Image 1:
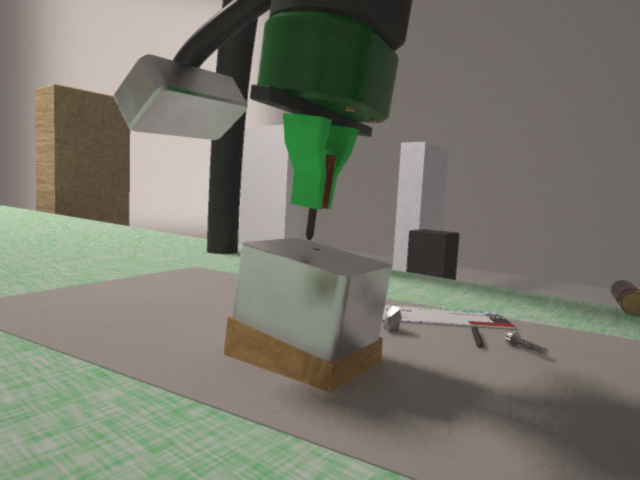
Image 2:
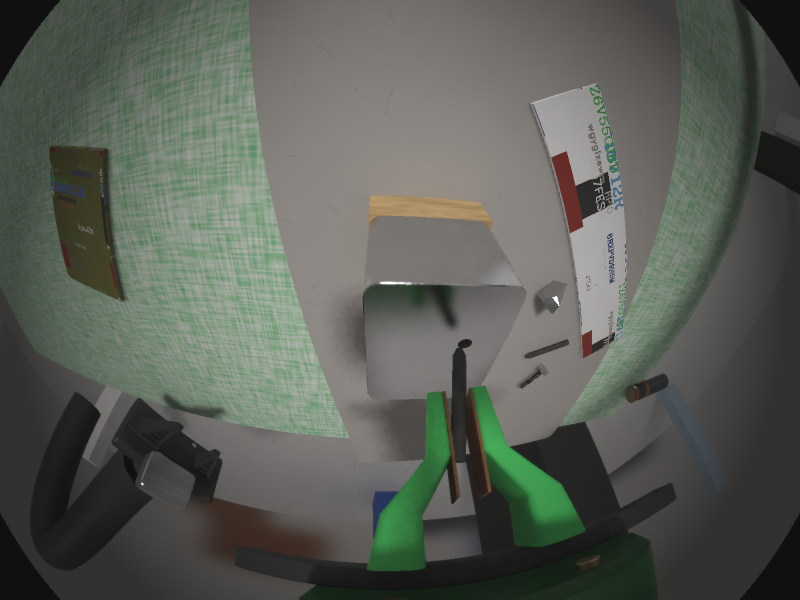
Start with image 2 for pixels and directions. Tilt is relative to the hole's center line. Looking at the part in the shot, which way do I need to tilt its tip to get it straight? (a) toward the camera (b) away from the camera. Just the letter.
b

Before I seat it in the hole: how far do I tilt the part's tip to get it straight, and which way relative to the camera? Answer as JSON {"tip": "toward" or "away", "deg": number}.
{"tip": "away", "deg": 2}

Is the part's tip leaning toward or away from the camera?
It's leaning toward the camera.

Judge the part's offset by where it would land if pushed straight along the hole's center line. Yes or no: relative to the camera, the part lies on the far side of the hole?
No

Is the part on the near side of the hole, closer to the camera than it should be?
Yes

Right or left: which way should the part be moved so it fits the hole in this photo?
right

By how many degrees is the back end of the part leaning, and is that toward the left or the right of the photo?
10°, toward the left.
